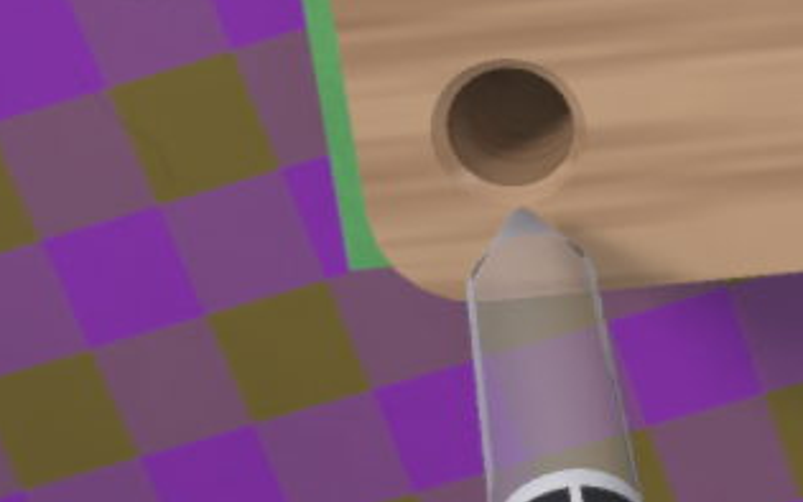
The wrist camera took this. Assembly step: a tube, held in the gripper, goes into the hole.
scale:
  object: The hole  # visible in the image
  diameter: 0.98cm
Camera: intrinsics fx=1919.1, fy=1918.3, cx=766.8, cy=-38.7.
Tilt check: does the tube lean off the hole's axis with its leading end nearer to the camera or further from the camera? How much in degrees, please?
8° nearer
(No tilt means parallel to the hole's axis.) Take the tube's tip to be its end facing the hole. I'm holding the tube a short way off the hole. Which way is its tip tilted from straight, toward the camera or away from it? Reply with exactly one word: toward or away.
toward
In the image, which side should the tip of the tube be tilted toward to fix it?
Right
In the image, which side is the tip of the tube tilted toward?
Left
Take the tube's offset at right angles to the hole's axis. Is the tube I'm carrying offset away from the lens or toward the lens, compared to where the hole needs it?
It's offset away from the lens.
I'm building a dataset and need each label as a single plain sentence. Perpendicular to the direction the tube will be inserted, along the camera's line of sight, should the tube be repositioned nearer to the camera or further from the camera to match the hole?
It should be repositioned nearer to the camera.
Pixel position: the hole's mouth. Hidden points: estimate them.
[508, 132]
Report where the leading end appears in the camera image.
[521, 220]
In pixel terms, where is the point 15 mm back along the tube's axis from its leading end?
[541, 348]
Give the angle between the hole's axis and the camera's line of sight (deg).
22
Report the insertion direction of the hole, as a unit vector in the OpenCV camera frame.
[-0.01, -0.28, 0.96]
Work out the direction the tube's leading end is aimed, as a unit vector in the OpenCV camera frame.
[-0.20, -0.46, 0.86]
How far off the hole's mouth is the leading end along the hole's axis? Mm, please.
4.6 mm
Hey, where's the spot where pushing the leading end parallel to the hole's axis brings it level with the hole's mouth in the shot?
[528, 196]
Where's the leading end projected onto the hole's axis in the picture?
[501, 155]
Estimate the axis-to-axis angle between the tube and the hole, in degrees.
16
